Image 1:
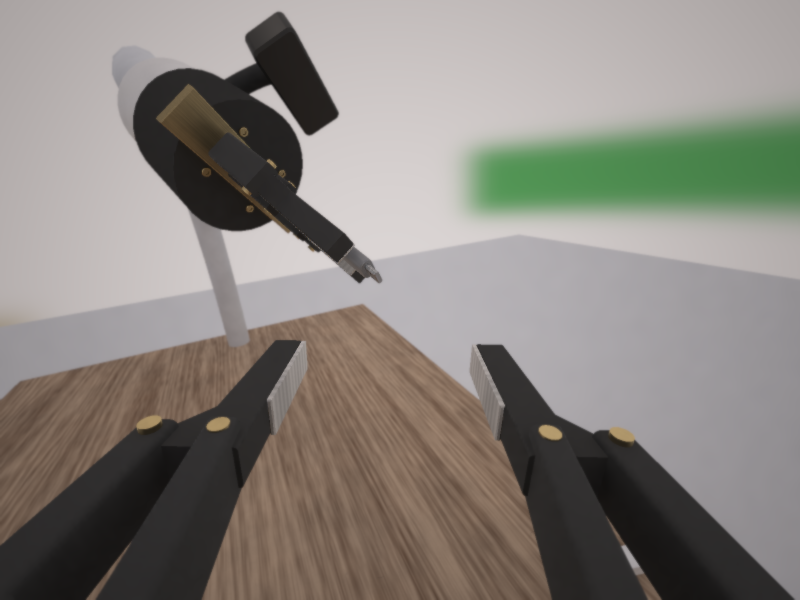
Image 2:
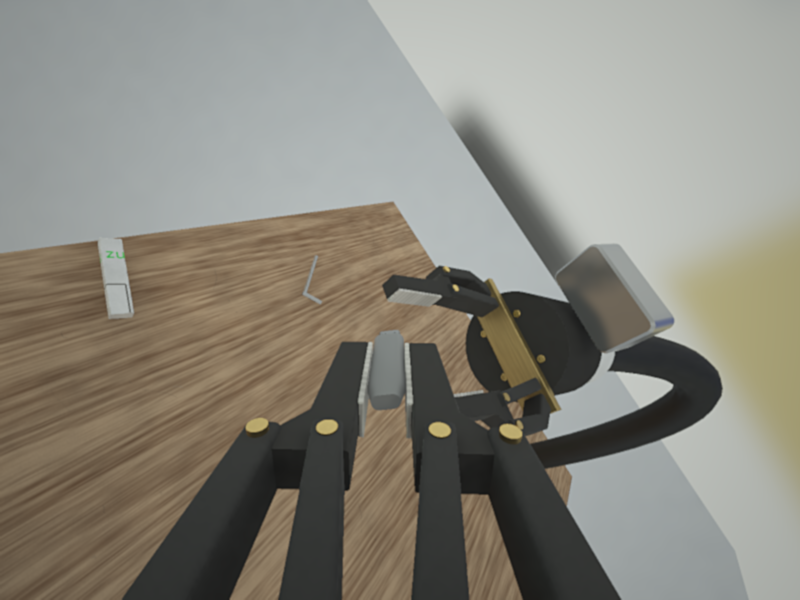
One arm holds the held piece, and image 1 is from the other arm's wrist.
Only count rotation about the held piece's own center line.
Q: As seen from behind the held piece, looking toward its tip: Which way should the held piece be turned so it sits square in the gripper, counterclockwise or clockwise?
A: Clockwise
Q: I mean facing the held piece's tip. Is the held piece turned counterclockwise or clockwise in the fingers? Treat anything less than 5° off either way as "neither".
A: Clockwise
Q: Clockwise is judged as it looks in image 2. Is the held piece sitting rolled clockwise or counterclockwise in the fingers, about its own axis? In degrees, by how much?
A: Counterclockwise, 8°
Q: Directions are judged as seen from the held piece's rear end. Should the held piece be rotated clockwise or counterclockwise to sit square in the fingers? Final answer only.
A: Clockwise
